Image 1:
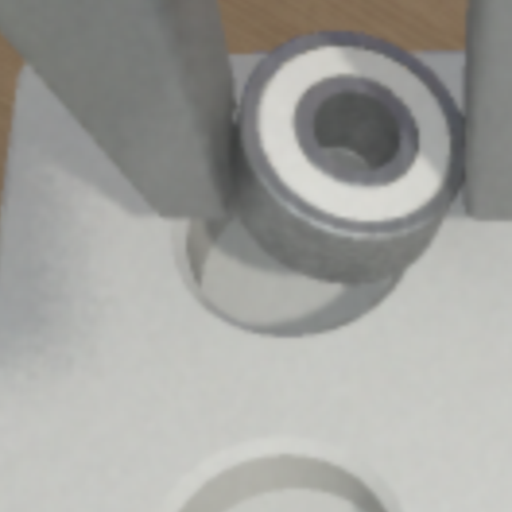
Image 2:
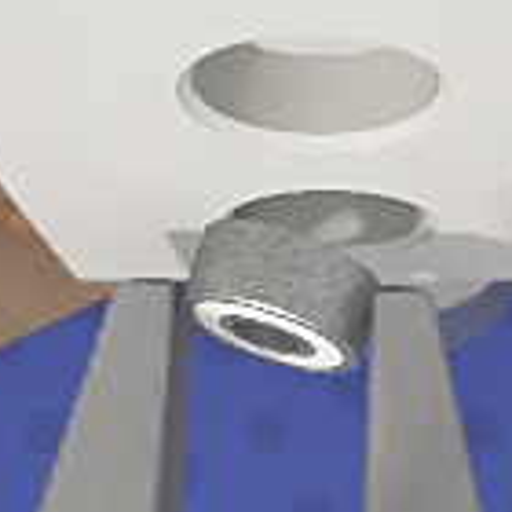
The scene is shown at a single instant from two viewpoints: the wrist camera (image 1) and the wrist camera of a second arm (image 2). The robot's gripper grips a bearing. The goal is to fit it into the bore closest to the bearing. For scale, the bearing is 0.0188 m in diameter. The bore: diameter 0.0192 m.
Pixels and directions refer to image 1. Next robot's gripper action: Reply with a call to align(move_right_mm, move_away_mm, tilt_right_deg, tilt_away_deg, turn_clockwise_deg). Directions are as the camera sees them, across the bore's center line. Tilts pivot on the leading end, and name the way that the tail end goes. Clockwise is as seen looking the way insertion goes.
align(-4.3, -1.6, -16, 7, 0)
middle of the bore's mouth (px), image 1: x=294, y=228
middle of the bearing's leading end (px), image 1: x=337, y=184
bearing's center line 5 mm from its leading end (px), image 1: x=349, y=151
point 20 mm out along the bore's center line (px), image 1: x=259, y=71
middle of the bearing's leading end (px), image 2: x=292, y=263
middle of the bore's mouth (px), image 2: x=330, y=227
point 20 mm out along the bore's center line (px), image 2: x=329, y=425
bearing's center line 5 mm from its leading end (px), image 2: x=277, y=308
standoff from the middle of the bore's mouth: 2.9 mm
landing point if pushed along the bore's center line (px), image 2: x=292, y=235
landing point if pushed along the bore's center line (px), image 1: x=340, y=204

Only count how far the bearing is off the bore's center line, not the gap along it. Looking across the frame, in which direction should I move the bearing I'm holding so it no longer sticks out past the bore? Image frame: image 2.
To the right.

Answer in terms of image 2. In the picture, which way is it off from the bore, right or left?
left
